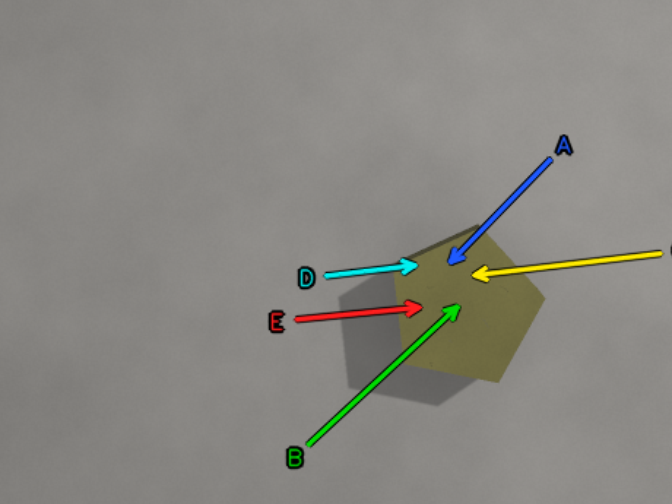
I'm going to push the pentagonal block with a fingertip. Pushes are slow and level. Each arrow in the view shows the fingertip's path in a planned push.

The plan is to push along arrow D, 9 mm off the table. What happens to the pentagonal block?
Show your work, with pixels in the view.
The push goes from (326, 275) to (414, 265).
In the view, it goes mostly right.
The center of mass is at (463, 303).
The push's line passes above the center of mass.
Pushing right, above the center of mass, turns it clockwise.
Answer: It slides, and turns clockwise by about 15° (seen from above).
